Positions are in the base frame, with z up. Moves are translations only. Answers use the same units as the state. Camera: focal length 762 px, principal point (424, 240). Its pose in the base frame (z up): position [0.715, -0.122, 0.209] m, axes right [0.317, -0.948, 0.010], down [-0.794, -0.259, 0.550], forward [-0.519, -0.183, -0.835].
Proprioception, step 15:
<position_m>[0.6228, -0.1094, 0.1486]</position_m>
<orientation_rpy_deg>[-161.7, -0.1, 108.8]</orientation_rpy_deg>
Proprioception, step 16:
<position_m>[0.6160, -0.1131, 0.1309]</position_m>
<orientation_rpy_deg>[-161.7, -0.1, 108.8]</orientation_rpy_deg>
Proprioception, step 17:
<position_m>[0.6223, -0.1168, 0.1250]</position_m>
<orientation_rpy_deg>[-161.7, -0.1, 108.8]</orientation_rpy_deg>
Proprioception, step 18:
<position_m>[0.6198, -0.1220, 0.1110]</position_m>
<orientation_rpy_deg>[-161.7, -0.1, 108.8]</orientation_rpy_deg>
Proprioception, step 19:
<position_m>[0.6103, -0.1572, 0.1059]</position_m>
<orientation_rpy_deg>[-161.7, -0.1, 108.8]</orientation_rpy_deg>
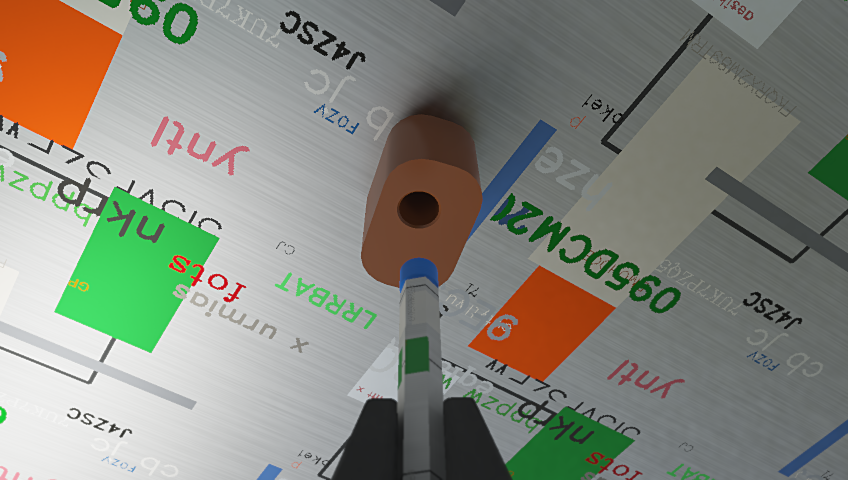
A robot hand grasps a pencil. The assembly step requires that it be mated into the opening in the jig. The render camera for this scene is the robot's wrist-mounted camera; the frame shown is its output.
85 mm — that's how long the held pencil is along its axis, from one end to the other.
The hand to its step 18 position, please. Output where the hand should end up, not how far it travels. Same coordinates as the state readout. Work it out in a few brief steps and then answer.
Now at [0.6103, -0.1572, 0.1059]
Move by [0.0095, 0.0352, 0.0051]
x: 0.6103 + 0.0095 = 0.6198
y: -0.1572 + 0.0352 = -0.1220
z: 0.1059 + 0.0051 = 0.1110
Answer: [0.6198, -0.1220, 0.1110]
